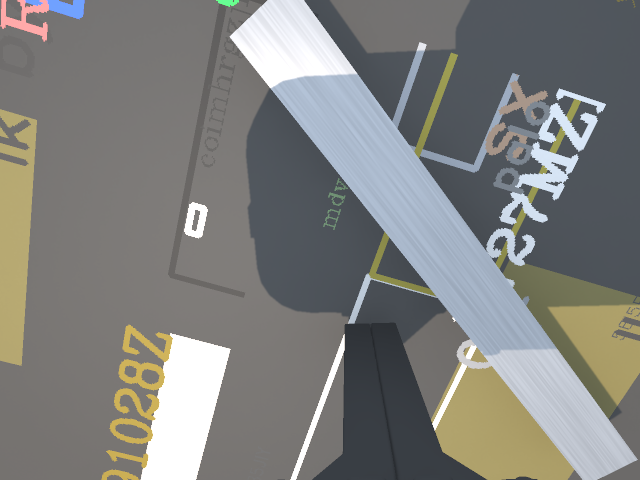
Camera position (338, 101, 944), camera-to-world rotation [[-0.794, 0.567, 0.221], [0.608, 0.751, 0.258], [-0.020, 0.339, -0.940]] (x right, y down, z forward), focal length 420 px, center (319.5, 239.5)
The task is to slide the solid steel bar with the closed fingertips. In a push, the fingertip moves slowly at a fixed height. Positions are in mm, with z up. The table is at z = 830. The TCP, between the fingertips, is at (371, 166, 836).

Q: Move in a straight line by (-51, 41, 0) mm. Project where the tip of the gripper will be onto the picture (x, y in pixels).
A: (590, 352)

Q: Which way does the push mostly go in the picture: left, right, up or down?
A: right

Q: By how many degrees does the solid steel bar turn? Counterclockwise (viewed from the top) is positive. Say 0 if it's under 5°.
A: 20
